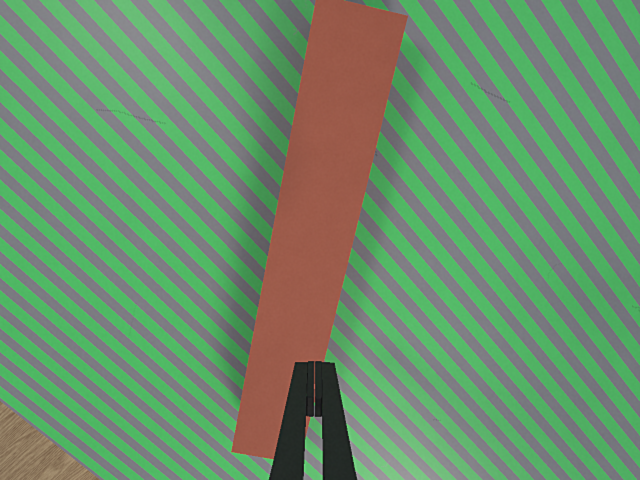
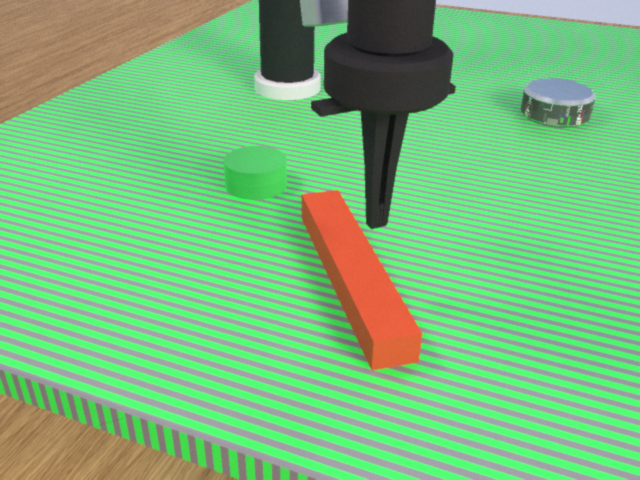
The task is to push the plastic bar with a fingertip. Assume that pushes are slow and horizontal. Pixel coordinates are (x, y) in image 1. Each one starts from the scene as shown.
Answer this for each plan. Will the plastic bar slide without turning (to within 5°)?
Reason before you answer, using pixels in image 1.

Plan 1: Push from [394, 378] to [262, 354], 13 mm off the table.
Center of mass: [307, 256]
Looking along the push, its line passes 55 mm left of the center of mass.
Pushing on the left turns it clockwise.
Answer: No.

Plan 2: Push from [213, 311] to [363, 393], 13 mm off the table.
Center of mass: [307, 256]
Looking along the push, its line passes 48 mm right of the center of mass.
Pushing on the right turns it counterclockwise.
Answer: No.

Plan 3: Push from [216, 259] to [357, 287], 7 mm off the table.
Center of mass: [307, 256]
Looking along the push, its line passes 13 mm right of the center of mass.
Pushing on the right turns it counterclockwise.
Answer: No.

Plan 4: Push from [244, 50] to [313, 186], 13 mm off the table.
Center of mass: [307, 256]
Looking along the push, its line passes 18 mm left of the center of mass.
Pushing on the left turns it clockwise.
Answer: No.

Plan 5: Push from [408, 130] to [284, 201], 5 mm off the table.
Center of mass: [307, 256]
Looking along the push, its line passes 27 mm right of the center of mass.
Pushing on the right turns it counterclockwise.
Answer: No.

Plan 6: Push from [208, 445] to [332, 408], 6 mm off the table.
Center of mass: [307, 256]
Looking along the push, its line passes 88 mm right of the center of mass.
Pushing on the right turns it counterclockwise.
Answer: No.
